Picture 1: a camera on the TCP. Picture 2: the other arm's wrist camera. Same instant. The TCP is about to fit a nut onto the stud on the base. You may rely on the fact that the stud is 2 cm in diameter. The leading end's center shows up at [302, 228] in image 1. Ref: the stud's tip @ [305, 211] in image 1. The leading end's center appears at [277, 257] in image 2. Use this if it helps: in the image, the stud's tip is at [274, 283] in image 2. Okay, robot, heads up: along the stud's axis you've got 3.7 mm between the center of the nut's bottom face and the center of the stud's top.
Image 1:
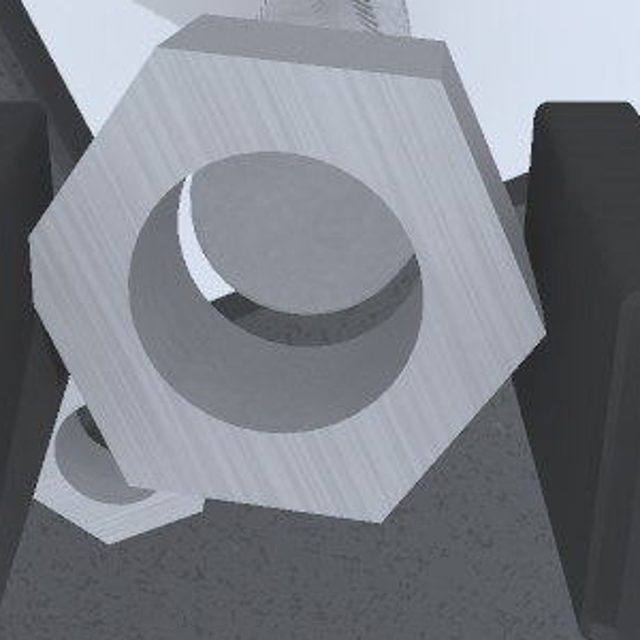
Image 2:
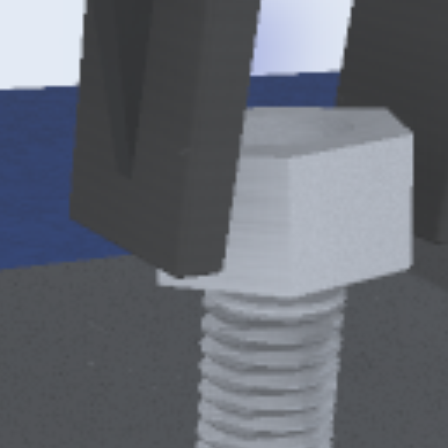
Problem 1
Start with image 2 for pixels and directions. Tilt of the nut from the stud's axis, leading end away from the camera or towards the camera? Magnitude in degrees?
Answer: towards, 0.8°
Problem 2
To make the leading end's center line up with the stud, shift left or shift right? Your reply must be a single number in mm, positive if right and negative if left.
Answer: -0.1
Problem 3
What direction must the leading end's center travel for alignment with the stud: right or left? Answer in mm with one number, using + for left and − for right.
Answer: 0.1
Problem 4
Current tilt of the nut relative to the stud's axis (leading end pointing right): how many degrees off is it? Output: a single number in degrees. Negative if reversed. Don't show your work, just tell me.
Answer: 5.3
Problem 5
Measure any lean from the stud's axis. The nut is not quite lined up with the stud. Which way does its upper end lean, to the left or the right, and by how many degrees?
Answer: To the left, 5.3°
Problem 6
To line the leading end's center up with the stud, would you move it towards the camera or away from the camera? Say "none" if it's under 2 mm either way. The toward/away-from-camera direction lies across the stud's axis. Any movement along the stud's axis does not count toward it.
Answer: none
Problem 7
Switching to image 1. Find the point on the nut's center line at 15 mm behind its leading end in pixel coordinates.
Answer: [277, 288]
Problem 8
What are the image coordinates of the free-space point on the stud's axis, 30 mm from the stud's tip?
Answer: [278, 373]
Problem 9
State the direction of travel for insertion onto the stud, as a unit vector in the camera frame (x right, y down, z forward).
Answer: [0.07, -0.41, 0.91]
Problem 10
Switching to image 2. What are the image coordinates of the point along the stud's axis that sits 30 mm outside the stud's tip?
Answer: [290, 54]
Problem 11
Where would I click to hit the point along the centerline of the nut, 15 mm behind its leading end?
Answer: [274, 145]
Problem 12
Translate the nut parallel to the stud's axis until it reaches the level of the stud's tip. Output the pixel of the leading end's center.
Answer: [275, 284]
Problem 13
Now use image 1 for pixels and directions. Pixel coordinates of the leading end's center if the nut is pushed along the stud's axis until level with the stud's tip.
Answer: [305, 213]
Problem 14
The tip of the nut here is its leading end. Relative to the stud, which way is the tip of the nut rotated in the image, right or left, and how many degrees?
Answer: Right, 4.0 degrees
